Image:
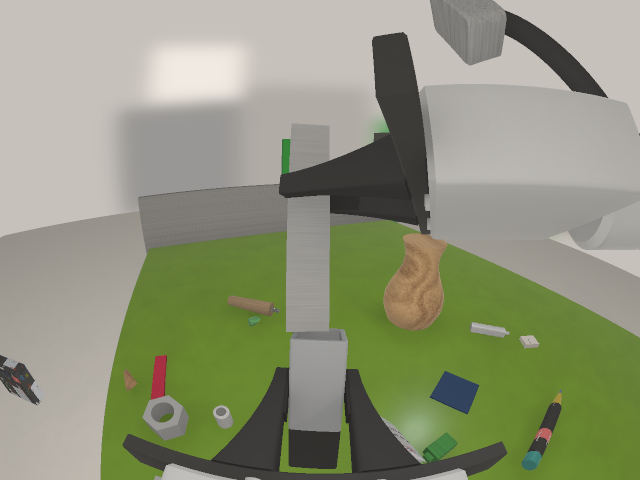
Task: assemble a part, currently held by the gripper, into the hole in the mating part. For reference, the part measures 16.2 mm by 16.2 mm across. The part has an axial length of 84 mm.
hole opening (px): (319, 333)
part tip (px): (306, 327)
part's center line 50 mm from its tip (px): (307, 205)
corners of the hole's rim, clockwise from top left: (300, 327), (339, 329), (342, 340), (295, 338)
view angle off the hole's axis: 75.3 degrees
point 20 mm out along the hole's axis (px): (321, 285)
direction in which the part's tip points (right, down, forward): [-0.01, 0.99, -0.11]
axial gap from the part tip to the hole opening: 2.3 mm
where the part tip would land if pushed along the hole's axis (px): (306, 332)

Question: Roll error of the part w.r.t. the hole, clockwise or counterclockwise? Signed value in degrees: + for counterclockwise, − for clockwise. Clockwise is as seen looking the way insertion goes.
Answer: +8.3

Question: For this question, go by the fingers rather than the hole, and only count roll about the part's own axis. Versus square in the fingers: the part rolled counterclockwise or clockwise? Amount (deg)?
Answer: counterclockwise, 31.6 degrees

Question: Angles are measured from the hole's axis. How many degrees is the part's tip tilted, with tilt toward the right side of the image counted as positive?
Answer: 2.3°

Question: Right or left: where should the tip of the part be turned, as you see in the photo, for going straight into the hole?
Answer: left
